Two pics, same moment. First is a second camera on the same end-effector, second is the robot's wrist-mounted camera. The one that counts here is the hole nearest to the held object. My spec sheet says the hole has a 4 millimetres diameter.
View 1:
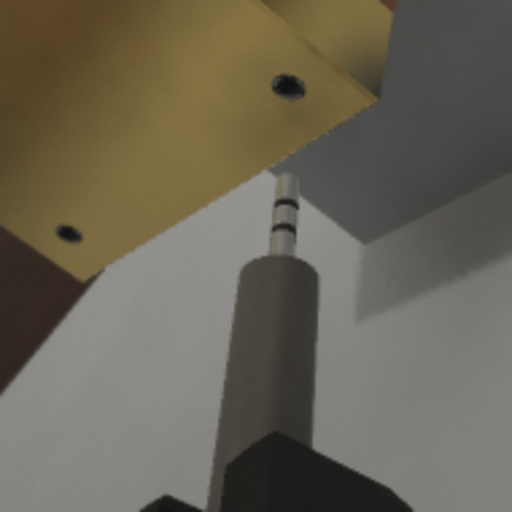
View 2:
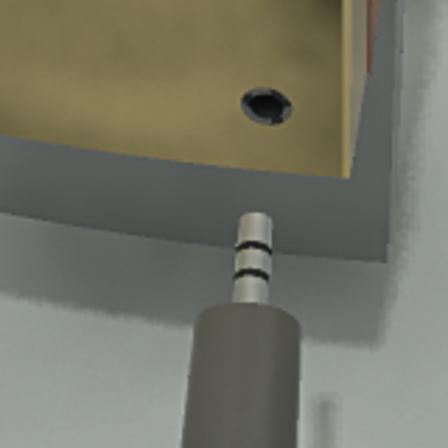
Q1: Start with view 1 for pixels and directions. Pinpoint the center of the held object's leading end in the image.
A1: (288, 178)

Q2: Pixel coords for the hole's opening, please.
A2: (288, 87)

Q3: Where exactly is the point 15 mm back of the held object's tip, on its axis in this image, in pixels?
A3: (278, 288)

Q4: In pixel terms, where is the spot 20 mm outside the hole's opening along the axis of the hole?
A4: (255, 205)

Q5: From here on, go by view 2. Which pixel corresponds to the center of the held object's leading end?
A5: (256, 218)

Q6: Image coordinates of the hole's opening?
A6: (266, 106)

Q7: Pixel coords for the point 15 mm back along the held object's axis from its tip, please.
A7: (247, 337)

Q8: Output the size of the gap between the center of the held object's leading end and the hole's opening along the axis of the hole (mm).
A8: 14.3

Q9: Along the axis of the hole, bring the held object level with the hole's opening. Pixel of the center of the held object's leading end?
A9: (277, 129)

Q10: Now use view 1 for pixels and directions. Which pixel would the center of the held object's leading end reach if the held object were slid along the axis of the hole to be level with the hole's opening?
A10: (309, 96)

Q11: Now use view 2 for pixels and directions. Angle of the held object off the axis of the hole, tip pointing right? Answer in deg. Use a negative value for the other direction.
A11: -7

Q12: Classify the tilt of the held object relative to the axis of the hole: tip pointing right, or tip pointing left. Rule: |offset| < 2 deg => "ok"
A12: left

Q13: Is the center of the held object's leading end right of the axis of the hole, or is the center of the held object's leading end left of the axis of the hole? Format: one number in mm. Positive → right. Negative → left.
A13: 1.9

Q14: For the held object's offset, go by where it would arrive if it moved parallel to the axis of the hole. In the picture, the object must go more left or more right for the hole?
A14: More left

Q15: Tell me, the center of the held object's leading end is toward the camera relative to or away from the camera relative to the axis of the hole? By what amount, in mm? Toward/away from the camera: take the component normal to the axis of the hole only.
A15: 3.2 mm away

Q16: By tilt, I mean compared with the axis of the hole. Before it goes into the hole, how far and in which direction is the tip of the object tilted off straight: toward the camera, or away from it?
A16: 4° toward the camera
